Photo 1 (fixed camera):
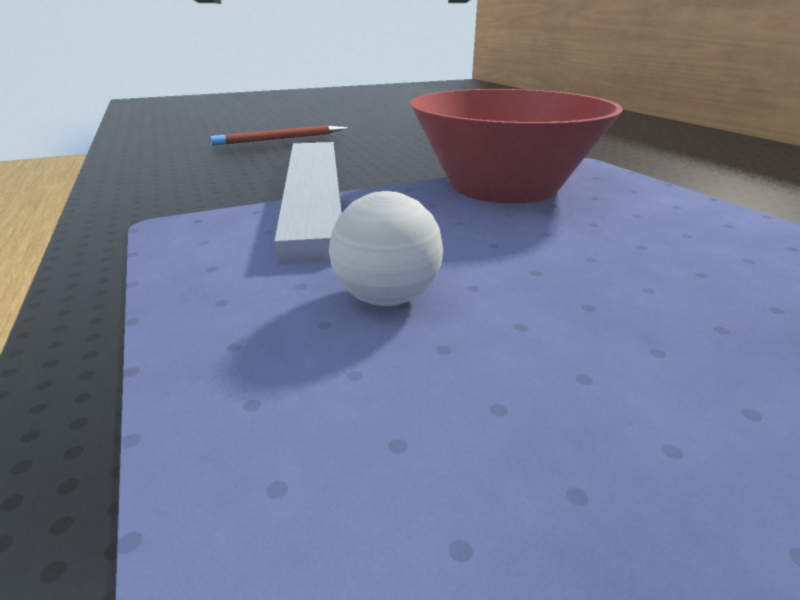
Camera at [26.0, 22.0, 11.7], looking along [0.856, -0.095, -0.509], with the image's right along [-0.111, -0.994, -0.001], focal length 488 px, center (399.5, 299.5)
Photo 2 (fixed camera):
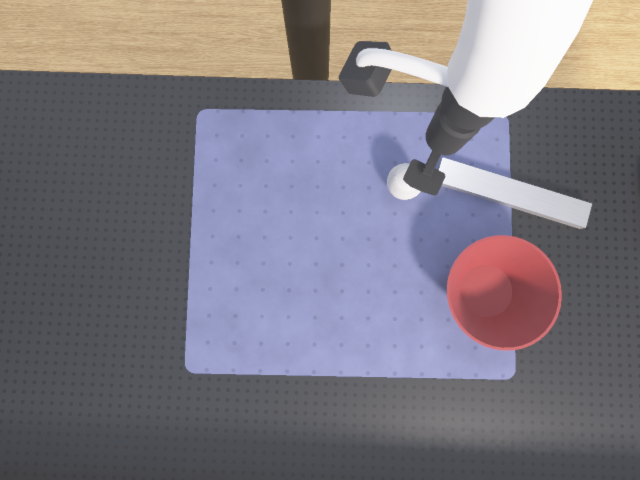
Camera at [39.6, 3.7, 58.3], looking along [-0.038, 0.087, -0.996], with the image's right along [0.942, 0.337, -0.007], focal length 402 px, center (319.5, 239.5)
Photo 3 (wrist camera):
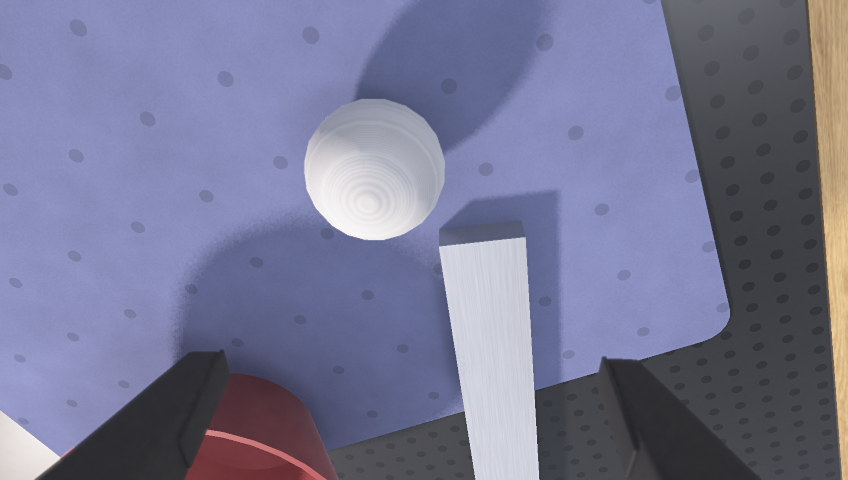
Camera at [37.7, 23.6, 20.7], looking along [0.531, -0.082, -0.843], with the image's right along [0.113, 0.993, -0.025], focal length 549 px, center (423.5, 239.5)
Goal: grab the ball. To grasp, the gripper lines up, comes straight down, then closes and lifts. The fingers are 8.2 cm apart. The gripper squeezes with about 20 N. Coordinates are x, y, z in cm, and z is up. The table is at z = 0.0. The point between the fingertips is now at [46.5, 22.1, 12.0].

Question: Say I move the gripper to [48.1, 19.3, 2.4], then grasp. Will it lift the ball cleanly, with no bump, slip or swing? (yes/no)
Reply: no

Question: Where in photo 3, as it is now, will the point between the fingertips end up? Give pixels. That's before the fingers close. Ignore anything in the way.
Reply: [357, 219]

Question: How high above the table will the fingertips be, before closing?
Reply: 2.4 cm

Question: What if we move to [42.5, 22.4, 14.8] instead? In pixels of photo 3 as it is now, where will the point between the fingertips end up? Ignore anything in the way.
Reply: [387, 306]

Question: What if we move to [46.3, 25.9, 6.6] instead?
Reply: [544, 222]

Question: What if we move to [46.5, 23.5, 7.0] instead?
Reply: [466, 239]

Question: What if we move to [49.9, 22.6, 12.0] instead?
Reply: [447, 462]

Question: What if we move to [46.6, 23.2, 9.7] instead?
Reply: [457, 302]

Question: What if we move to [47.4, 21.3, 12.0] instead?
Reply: [383, 396]

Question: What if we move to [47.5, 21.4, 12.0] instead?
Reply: [387, 400]
